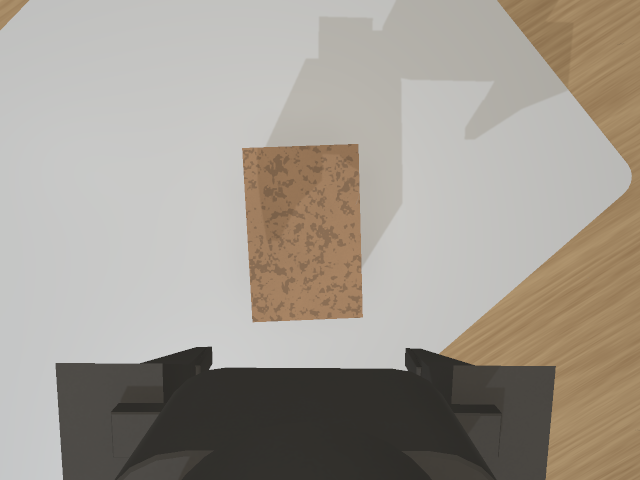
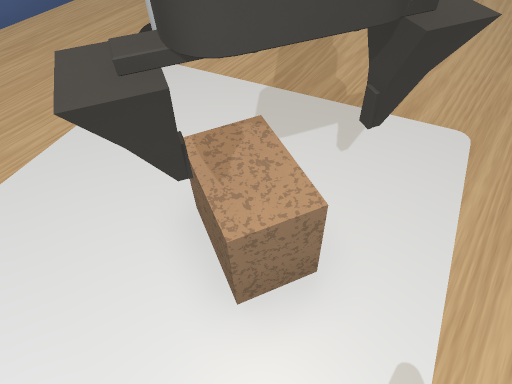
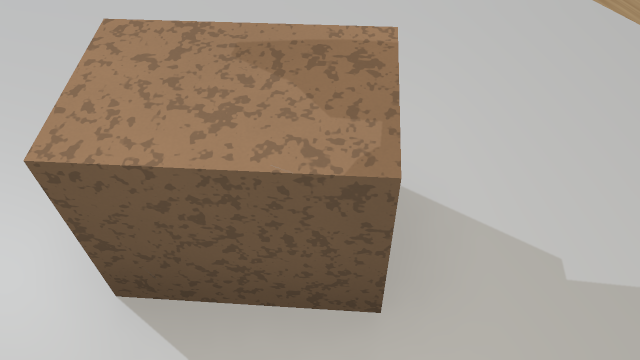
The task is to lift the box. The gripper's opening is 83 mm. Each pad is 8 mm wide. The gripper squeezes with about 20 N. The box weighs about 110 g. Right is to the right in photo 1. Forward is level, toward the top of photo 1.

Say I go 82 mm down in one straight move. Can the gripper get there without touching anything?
Yes
